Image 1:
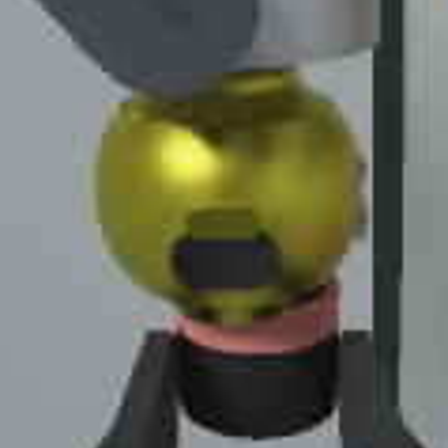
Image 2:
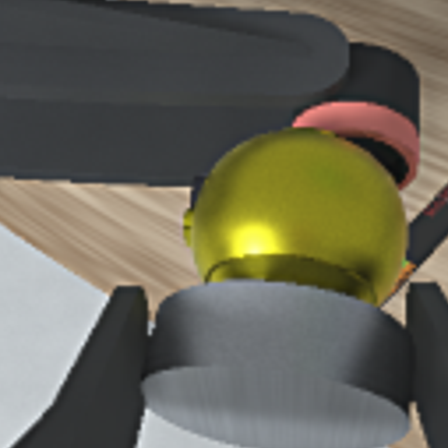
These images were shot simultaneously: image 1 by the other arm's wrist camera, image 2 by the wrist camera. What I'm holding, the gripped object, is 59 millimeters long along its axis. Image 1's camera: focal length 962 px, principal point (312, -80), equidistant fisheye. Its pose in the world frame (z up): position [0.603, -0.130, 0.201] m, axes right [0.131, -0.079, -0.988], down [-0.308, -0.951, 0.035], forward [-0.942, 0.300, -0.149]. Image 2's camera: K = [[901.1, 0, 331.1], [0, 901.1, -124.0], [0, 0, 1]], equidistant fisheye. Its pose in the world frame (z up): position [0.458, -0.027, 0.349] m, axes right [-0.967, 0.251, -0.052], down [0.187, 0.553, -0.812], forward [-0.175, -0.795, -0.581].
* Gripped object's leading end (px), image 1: (232, 299)
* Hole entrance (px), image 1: (257, 281)
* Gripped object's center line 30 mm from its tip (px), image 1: (226, 125)
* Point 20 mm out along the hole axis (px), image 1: (257, 172)
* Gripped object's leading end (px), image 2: (310, 154)
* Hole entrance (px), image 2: (352, 167)
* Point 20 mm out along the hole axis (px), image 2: (346, 247)
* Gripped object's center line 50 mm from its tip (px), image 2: (279, 370)
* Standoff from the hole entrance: 0.4 mm
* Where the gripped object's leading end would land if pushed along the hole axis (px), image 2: (310, 153)
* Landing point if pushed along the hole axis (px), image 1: (232, 302)
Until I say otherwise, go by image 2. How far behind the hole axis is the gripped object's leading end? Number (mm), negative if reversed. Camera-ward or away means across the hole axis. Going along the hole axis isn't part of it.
-4.1
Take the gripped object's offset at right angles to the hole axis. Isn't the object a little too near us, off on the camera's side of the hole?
Yes
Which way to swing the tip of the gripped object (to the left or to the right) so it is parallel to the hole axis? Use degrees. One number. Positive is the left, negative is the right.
1
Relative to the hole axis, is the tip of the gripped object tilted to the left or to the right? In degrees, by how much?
Right, 1 degree
